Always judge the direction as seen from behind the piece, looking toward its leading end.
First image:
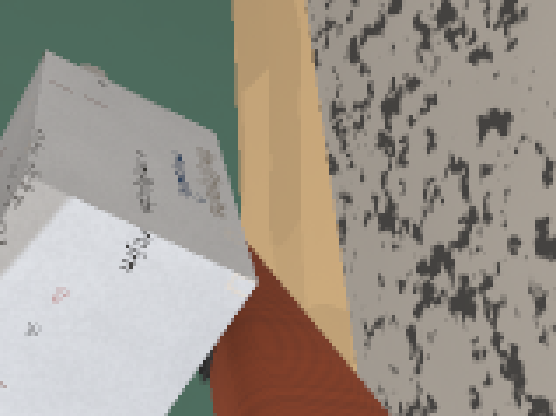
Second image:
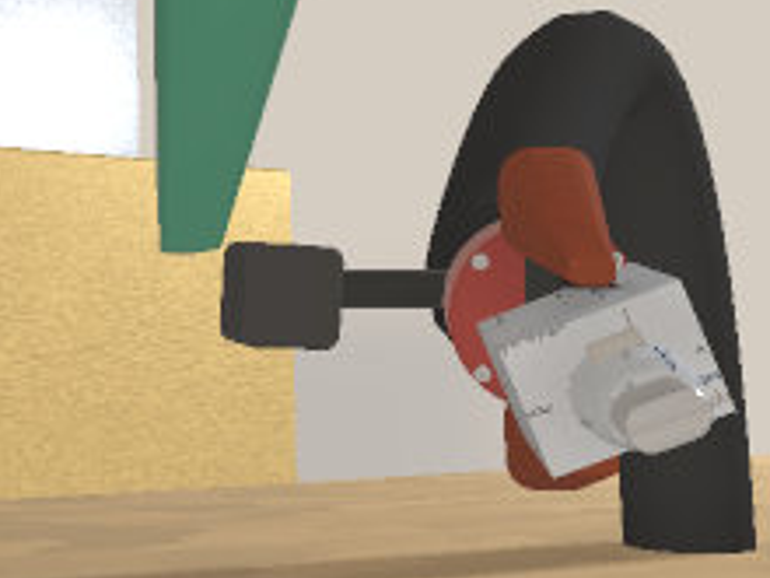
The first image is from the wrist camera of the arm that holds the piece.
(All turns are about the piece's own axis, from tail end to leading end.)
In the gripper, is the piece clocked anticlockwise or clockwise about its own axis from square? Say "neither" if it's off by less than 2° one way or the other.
Clockwise
